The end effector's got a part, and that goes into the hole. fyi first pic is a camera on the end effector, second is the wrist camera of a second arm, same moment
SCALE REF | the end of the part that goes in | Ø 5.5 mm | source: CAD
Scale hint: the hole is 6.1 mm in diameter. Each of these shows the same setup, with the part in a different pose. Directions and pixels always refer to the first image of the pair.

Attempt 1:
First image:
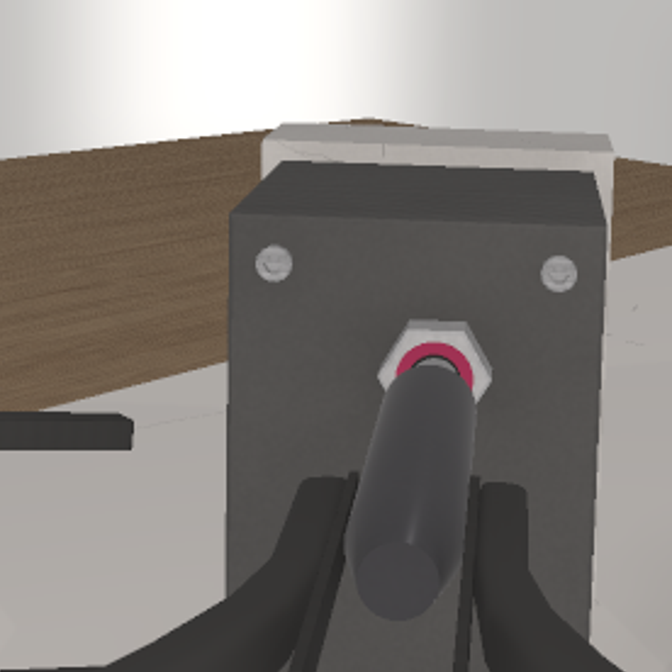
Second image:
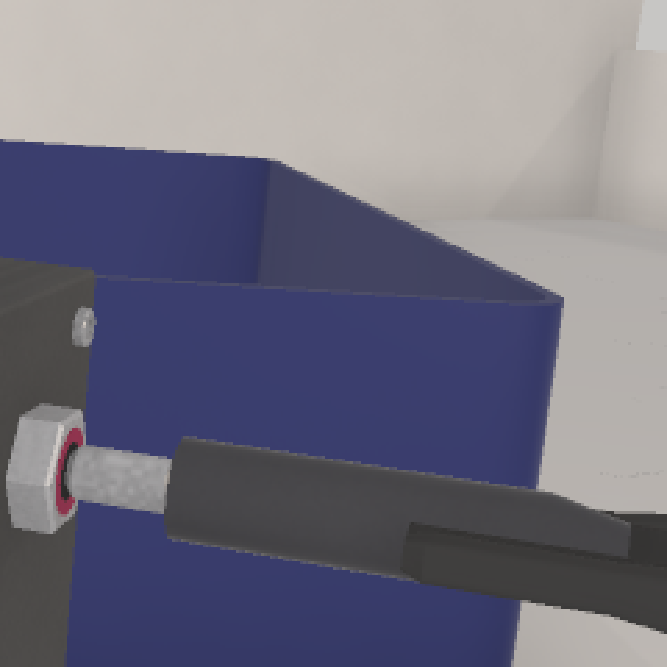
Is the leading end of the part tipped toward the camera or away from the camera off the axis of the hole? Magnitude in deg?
0°
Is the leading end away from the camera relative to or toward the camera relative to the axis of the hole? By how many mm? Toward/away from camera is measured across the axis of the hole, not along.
toward, 0.1 mm
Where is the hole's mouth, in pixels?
(434, 379)

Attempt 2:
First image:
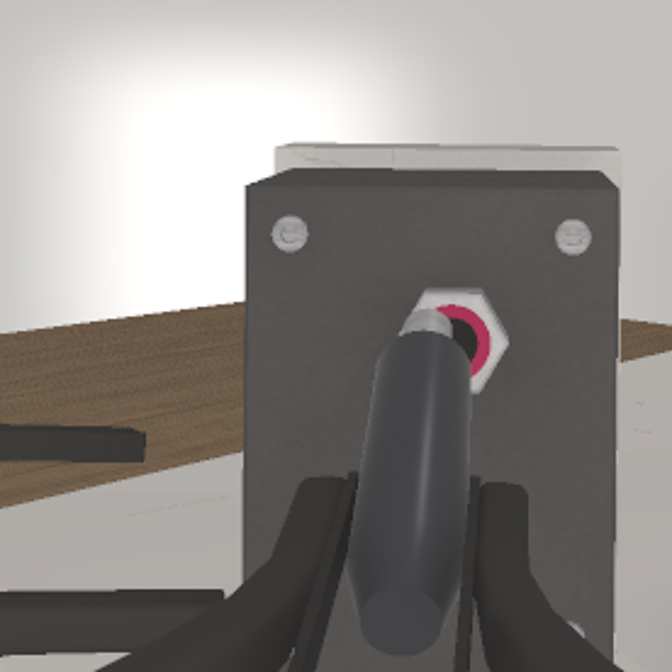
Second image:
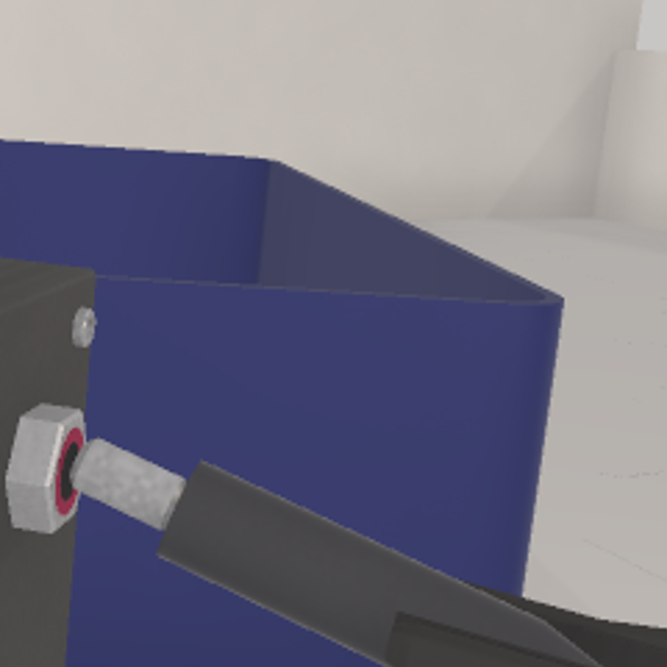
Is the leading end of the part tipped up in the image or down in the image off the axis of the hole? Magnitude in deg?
up, 17°
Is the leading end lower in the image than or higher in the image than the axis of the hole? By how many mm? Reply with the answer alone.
higher, 2.1 mm
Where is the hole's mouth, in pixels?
(451, 343)

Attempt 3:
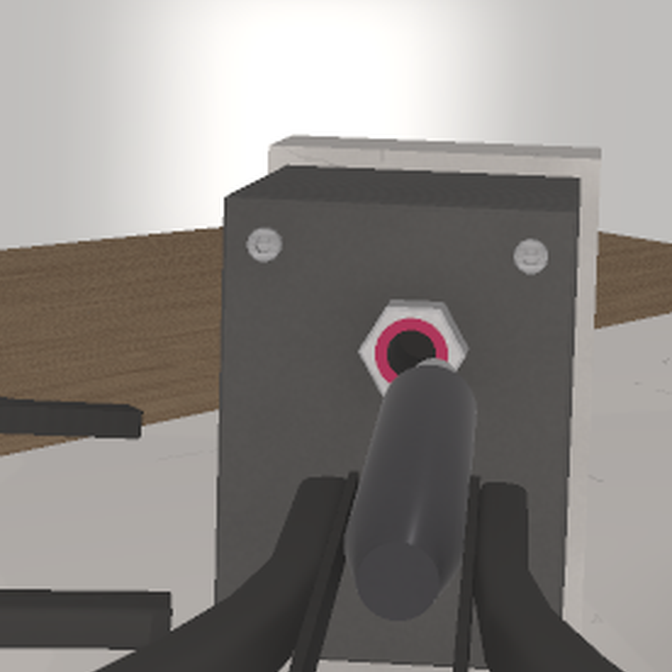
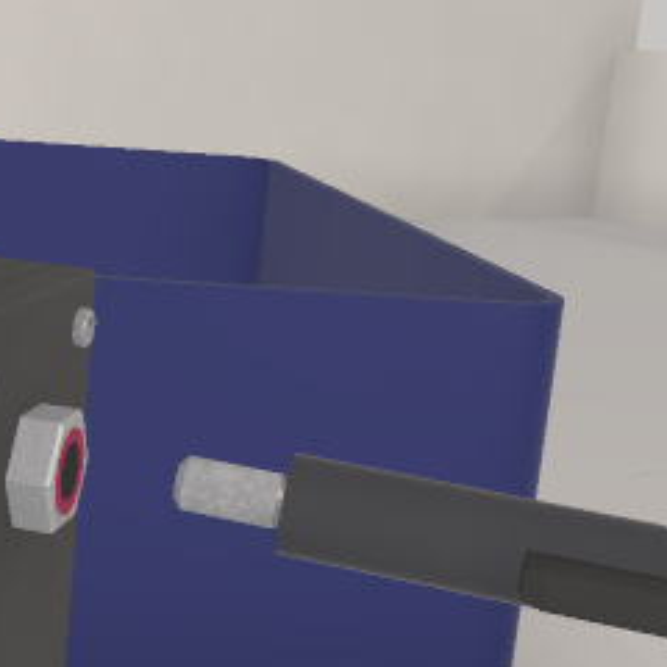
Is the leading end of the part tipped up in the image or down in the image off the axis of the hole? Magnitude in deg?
up, 3°
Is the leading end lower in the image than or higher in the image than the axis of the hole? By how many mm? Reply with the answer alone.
lower, 0.5 mm
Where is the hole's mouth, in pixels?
(411, 354)
